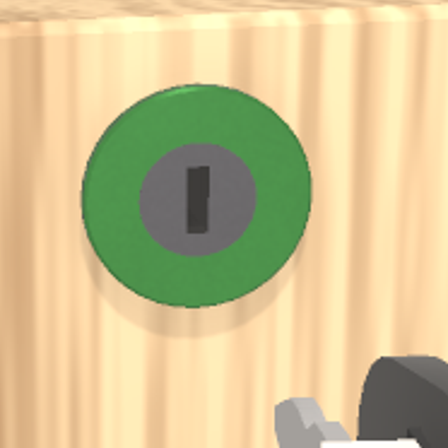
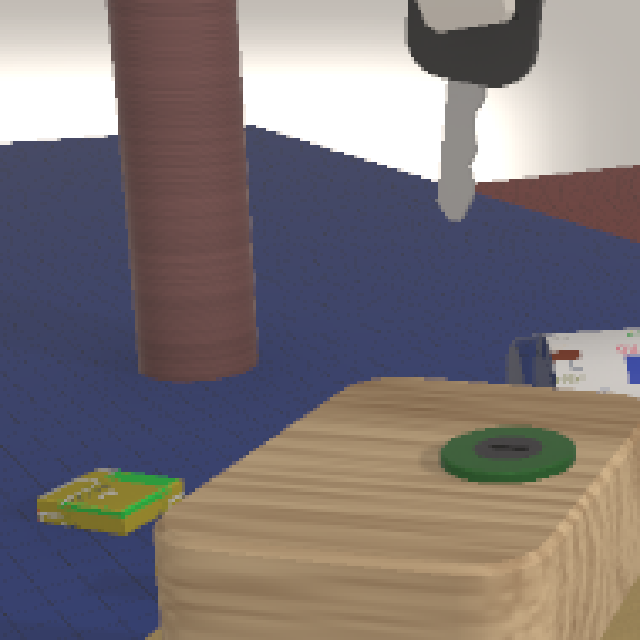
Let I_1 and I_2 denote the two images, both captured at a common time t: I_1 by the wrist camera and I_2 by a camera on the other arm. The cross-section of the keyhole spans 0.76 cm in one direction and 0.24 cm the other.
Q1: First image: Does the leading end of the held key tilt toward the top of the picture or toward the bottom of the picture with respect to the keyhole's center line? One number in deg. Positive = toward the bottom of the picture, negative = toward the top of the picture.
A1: 7
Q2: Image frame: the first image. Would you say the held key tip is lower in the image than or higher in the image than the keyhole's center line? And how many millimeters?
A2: 9 mm lower
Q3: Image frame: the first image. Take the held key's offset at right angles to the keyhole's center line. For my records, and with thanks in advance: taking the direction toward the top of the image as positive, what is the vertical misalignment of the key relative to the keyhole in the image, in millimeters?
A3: -9 mm
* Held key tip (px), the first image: [285, 417]
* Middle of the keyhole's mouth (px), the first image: [197, 200]
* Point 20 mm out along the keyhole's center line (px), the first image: [234, 244]
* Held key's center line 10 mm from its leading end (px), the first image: [316, 446]
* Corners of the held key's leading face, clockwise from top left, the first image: [274, 405], [296, 405], [296, 428], [274, 429]
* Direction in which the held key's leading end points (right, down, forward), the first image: [0.04, -0.15, 0.99]
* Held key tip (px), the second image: [455, 219]
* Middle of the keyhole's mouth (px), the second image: [508, 447]
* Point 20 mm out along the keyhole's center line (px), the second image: [506, 346]
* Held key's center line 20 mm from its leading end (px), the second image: [465, 111]
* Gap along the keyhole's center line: 43 mm
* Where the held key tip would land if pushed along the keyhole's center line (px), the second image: [461, 443]
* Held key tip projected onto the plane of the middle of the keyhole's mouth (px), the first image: [193, 281]
